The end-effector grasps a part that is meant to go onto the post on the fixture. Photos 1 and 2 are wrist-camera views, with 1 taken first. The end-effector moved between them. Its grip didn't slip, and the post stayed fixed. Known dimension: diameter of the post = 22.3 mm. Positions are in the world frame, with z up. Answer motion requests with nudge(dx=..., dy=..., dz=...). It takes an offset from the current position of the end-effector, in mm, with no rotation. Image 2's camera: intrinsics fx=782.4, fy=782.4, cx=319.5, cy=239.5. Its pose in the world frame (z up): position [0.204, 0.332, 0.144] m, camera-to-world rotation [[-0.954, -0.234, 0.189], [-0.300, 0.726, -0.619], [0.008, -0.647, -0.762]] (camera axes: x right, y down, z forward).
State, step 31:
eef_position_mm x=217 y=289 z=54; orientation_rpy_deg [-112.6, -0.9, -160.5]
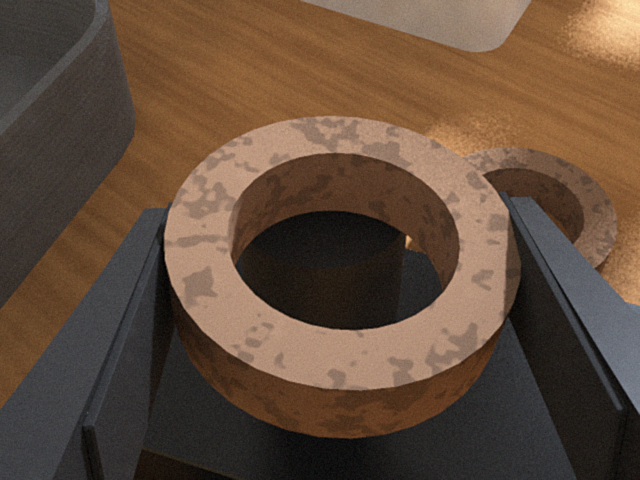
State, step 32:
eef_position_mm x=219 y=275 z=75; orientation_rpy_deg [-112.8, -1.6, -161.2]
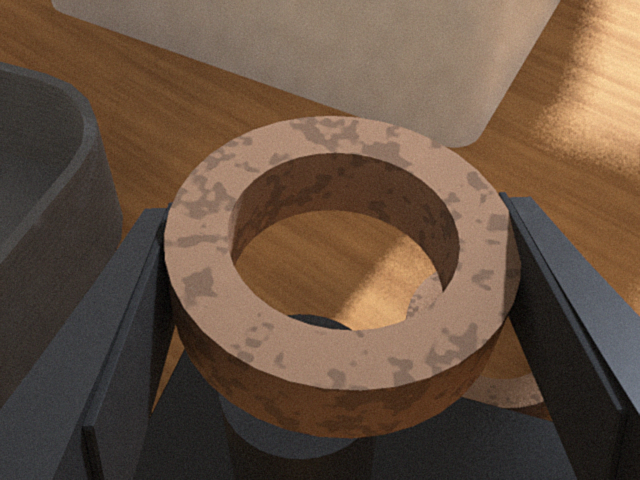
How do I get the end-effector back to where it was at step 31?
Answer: nudge(dx=-2, dy=14, dz=-21)

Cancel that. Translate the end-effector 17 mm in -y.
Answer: nudge(dx=0, dy=-17, dz=0)
